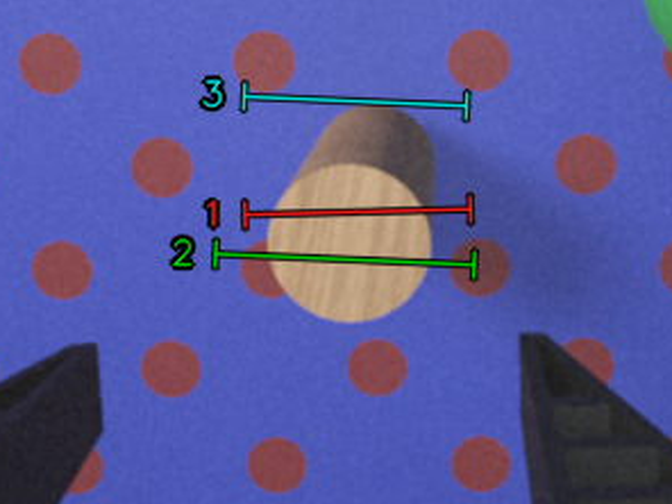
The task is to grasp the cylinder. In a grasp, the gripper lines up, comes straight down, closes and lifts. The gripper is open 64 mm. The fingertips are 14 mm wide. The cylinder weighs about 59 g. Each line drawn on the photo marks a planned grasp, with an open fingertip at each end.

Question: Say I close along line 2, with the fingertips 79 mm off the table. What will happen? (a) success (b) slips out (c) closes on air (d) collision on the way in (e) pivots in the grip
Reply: c
